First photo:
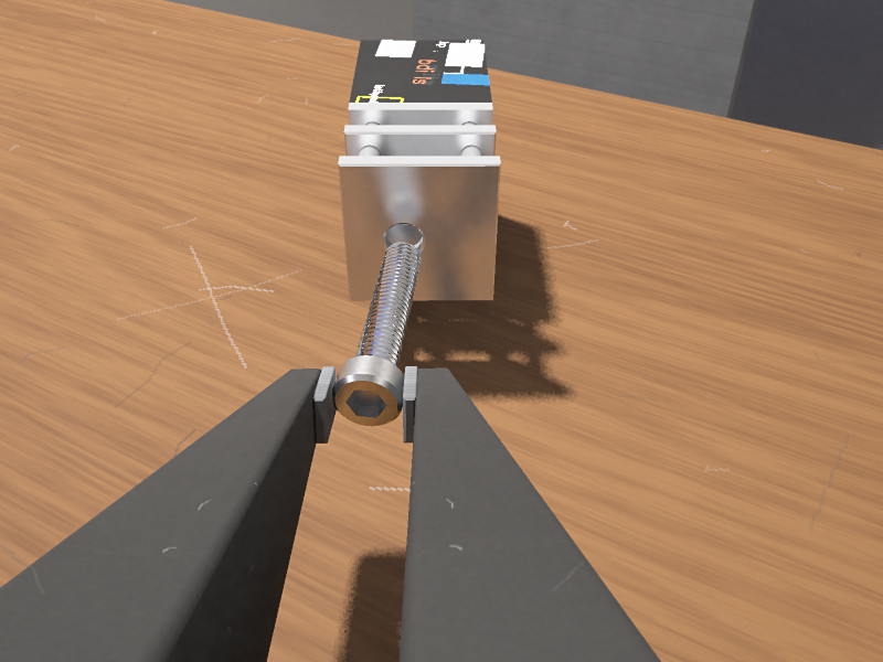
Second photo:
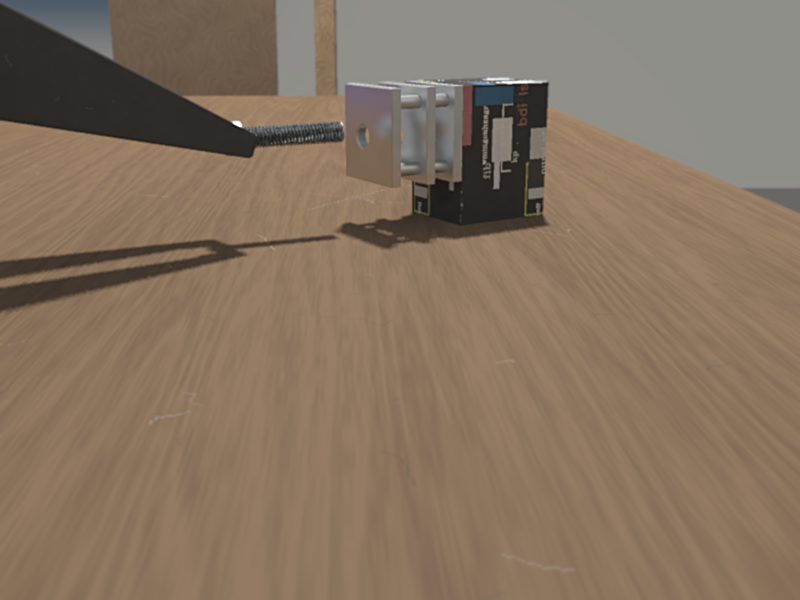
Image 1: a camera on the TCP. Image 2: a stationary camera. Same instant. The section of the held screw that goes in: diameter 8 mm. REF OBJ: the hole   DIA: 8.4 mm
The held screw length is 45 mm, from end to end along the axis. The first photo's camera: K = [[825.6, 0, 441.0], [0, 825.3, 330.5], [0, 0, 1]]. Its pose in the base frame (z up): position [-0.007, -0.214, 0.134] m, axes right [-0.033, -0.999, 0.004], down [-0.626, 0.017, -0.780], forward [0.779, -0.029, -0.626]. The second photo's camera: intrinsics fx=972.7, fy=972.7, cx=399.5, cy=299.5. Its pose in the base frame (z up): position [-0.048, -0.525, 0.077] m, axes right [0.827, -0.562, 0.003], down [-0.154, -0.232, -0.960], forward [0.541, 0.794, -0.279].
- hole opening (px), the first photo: (403, 241)
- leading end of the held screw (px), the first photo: (403, 256)
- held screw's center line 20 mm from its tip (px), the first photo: (388, 314)
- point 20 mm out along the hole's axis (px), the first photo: (401, 294)
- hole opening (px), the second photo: (362, 136)
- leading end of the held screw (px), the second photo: (340, 132)
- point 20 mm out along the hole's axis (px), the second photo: (315, 139)
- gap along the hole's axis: 9 mm
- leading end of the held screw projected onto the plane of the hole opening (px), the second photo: (362, 130)
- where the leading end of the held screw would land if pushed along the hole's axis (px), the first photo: (404, 232)
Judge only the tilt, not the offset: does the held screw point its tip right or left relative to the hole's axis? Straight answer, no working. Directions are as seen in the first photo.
right
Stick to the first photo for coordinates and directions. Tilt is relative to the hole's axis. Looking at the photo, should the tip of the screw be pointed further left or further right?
It should be pointed further left.
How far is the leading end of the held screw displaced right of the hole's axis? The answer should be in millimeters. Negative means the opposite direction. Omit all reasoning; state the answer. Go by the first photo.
0
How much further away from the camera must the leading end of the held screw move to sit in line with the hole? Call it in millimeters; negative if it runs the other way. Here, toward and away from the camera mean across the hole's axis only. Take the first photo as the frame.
2
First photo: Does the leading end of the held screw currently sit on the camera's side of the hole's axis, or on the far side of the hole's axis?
camera's side
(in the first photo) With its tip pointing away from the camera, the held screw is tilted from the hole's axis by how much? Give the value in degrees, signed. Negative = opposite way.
-0.9
